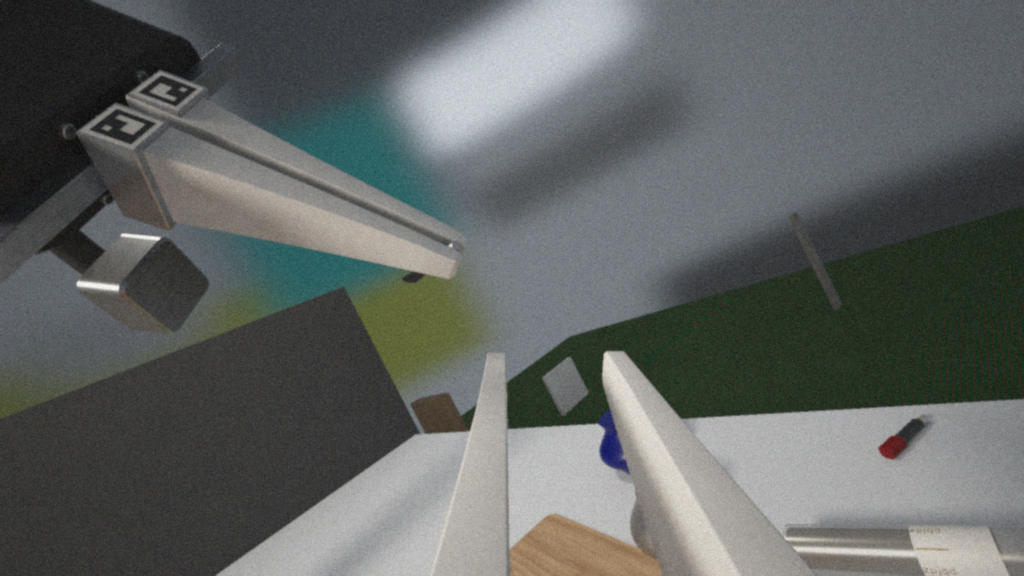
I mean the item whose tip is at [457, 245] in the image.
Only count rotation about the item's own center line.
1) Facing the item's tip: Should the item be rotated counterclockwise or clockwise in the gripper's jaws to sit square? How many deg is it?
Clockwise, 27°
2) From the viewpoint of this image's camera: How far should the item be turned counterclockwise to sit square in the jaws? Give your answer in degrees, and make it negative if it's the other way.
-27
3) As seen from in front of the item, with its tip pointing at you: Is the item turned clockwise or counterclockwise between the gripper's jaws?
Counterclockwise
